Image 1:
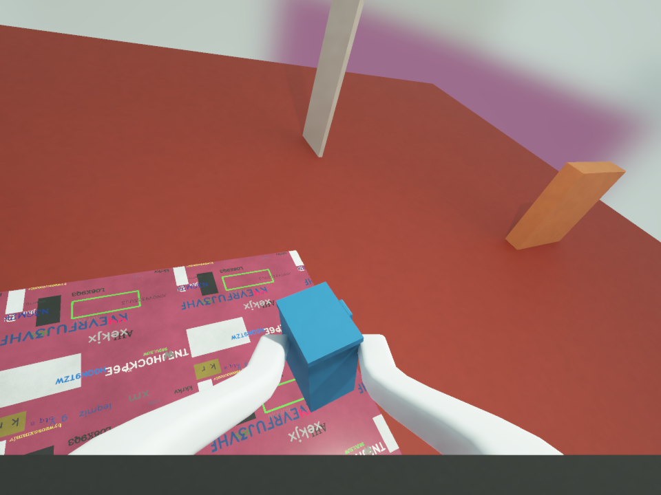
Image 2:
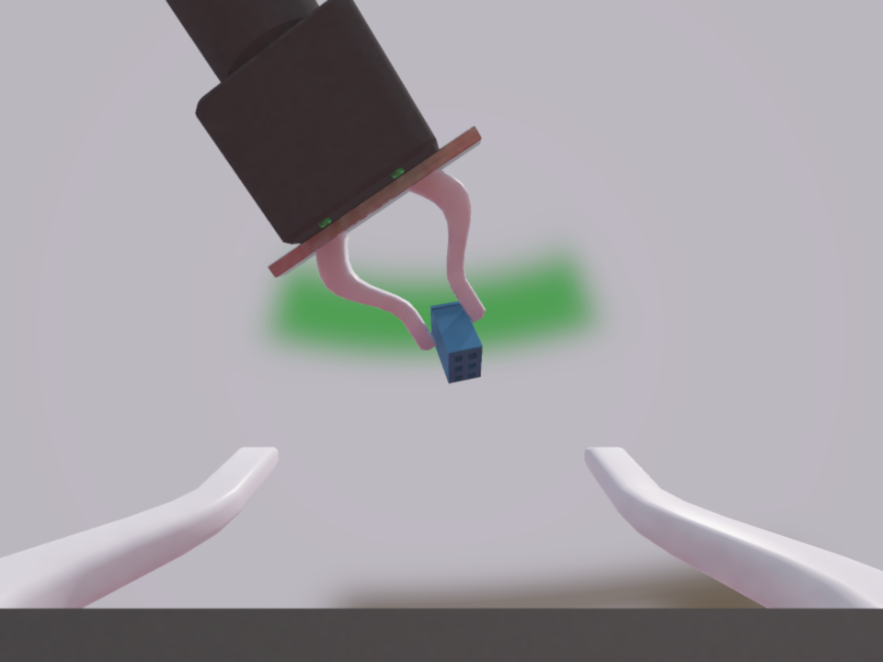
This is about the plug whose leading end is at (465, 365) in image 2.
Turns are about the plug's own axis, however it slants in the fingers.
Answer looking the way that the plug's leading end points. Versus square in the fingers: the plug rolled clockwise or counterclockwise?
counterclockwise

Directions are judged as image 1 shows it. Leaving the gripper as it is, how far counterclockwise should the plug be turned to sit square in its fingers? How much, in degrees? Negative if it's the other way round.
-28

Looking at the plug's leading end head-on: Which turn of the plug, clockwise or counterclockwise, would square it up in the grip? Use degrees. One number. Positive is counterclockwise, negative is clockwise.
28

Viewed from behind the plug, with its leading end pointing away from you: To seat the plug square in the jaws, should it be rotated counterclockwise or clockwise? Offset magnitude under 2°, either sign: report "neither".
clockwise
